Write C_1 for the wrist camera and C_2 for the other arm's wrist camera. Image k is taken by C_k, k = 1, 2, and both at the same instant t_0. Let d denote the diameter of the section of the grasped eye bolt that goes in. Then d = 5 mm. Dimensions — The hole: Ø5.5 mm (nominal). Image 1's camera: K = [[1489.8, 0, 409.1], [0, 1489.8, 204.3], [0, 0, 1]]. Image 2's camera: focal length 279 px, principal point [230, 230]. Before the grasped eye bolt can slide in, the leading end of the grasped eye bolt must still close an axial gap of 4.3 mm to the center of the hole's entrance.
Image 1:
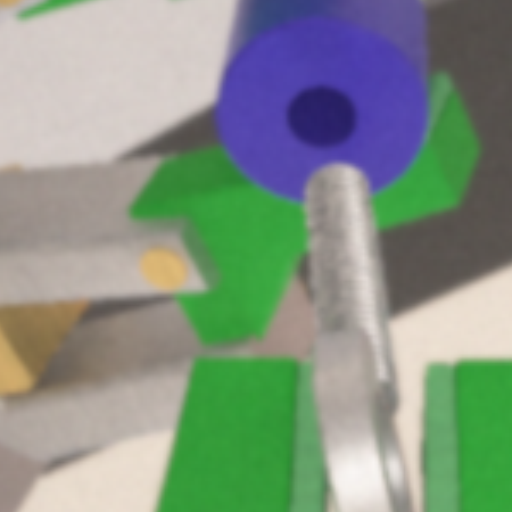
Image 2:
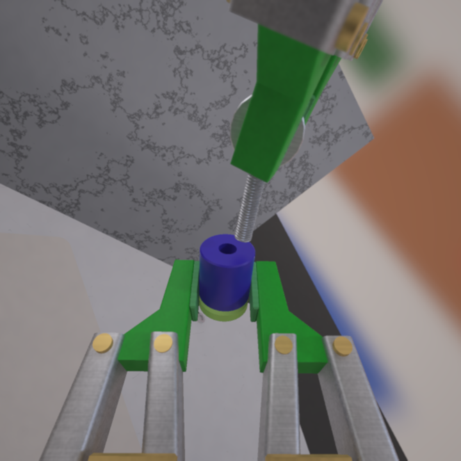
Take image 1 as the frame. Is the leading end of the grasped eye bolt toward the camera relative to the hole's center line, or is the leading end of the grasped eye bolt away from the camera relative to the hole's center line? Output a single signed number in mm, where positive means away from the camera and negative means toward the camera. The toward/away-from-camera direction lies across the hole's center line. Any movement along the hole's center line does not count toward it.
4
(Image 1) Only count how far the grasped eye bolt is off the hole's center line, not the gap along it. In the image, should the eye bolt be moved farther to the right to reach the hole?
No
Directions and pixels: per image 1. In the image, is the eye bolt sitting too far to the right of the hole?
Yes
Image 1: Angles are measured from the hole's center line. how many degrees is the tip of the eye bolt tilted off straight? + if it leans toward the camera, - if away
+4°
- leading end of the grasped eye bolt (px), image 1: [336, 189]
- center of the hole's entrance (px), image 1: [321, 117]
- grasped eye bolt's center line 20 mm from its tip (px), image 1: [357, 367]
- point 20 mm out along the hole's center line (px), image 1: [309, 264]
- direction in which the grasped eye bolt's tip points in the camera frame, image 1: [-0.11, -0.59, 0.80]
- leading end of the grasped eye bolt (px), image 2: [242, 238]
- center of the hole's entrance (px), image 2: [227, 248]
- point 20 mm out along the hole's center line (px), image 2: [232, 185]
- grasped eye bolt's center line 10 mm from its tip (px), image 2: [249, 206]
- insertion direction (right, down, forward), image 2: [-0.07, 0.84, 0.53]
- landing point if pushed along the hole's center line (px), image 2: [241, 250]
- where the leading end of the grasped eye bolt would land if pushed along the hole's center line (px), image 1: [338, 161]
